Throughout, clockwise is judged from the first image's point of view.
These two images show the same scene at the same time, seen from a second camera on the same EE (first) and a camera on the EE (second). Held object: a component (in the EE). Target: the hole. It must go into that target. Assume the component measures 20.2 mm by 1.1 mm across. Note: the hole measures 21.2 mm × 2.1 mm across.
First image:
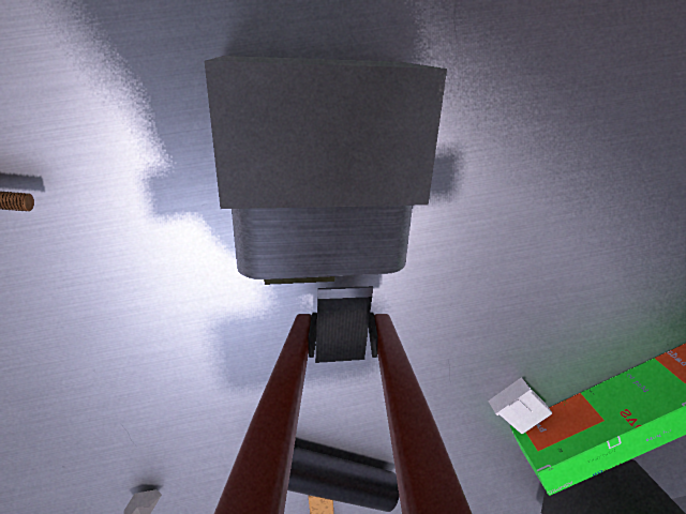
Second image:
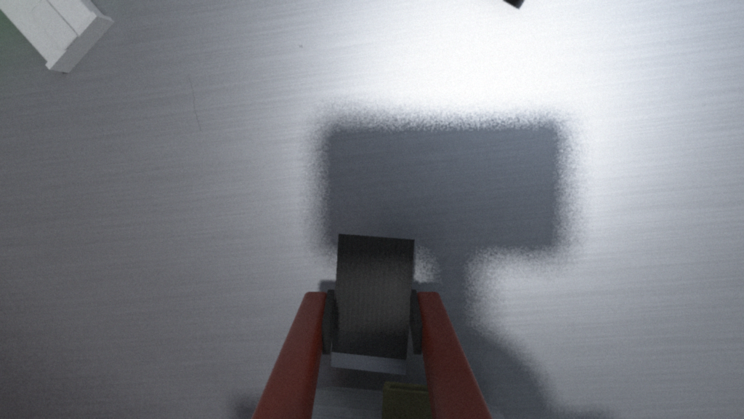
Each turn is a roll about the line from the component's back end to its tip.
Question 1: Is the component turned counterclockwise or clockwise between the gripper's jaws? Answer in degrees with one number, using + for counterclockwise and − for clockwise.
+8.7

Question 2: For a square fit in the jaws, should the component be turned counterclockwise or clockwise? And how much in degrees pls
clockwise, 8.7°

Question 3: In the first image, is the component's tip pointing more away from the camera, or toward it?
toward
